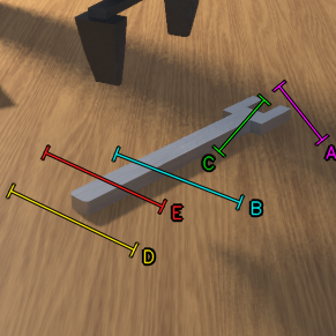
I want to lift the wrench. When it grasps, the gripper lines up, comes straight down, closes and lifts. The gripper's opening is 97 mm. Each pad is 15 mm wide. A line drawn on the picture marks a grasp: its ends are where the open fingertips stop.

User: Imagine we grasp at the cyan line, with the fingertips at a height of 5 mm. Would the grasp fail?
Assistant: No
